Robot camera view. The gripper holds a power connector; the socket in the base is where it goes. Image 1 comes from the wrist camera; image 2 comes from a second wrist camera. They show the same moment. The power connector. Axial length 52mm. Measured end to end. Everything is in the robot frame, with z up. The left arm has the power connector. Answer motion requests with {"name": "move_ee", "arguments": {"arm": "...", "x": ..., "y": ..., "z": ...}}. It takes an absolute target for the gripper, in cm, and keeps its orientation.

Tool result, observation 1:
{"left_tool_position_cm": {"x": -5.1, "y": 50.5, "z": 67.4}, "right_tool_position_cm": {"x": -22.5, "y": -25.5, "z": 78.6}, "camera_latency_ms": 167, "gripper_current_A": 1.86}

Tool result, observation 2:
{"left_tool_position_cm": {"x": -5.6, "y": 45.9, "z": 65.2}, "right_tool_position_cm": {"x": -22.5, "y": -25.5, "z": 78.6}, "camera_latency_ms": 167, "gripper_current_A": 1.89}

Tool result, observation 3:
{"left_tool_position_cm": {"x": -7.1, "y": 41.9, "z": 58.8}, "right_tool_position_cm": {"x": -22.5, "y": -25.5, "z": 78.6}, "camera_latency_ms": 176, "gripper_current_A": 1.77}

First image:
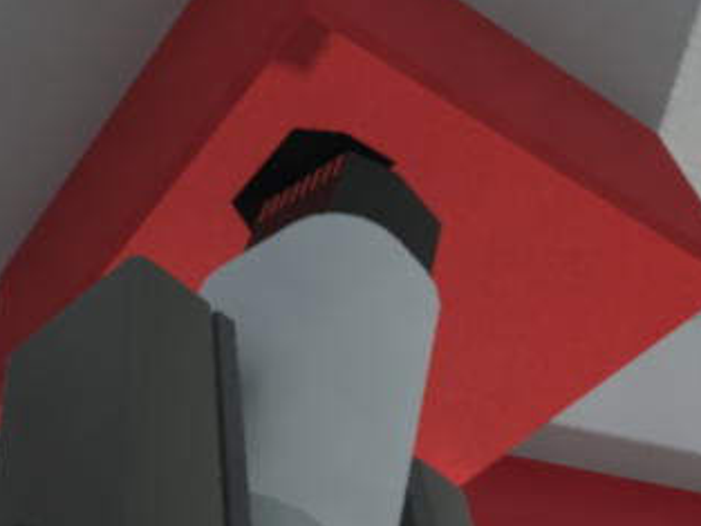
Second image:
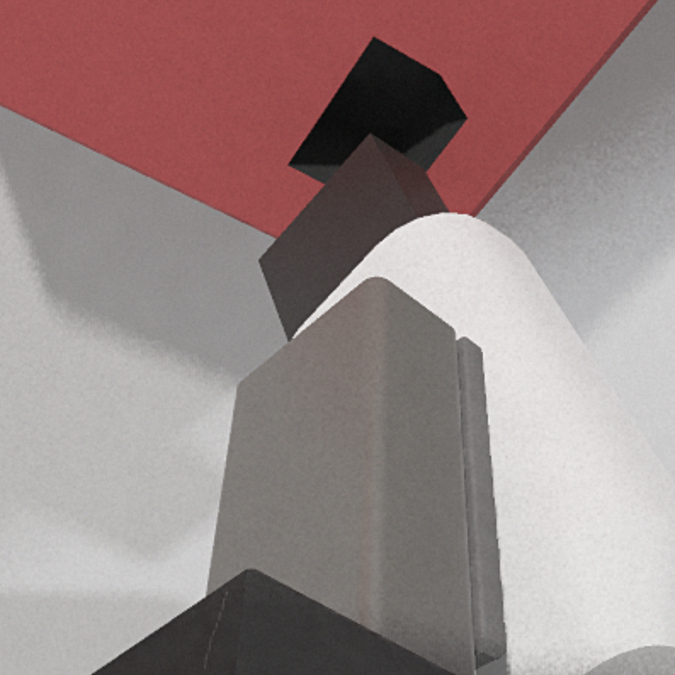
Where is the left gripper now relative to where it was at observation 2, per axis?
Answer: {"x": -1.5, "y": -4.0, "z": -6.4}
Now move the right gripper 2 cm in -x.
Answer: {"name": "move_ee", "arguments": {"arm": "right", "x": -24.5, "y": -25.5, "z": 78.6}}
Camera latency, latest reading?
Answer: 176 ms
